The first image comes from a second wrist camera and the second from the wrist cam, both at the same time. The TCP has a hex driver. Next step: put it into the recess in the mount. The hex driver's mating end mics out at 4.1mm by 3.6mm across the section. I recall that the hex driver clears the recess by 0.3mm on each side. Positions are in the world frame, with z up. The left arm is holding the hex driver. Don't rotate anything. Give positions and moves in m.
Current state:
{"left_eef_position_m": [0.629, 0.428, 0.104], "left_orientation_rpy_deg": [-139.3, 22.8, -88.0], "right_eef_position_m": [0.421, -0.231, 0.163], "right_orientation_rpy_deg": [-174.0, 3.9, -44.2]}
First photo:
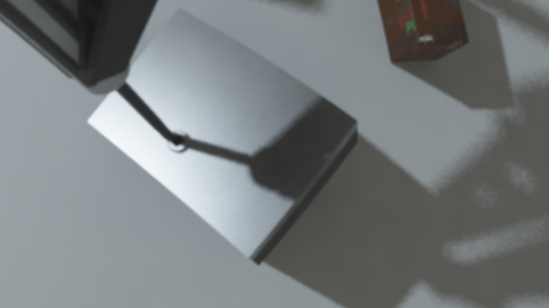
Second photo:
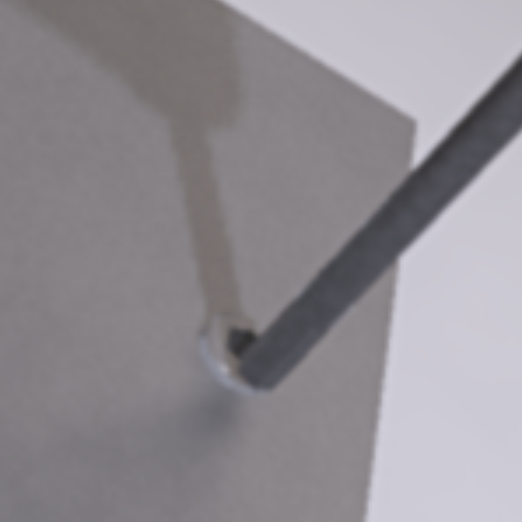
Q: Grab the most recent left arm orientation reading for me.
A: [-139.3, 22.8, -88.0]
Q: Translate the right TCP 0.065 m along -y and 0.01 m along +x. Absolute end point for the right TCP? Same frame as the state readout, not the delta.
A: [0.431, -0.296, 0.163]
